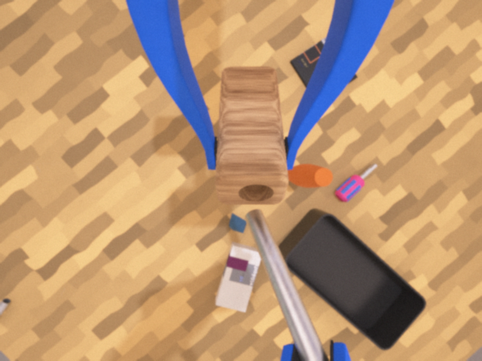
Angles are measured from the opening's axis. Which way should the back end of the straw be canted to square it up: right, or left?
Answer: It should be canted left.

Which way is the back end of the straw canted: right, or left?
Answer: It's canted right.

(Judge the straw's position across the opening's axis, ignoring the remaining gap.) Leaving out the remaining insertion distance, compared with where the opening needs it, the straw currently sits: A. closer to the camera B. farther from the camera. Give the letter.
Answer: B

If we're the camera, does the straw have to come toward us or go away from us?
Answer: toward us

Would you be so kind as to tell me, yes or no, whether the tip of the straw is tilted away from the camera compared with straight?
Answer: Yes

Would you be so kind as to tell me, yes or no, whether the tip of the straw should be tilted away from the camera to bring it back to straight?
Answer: No

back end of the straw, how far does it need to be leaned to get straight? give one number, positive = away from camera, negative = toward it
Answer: +8.0°

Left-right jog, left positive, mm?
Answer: -1.6 mm

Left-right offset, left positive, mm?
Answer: 1.6 mm
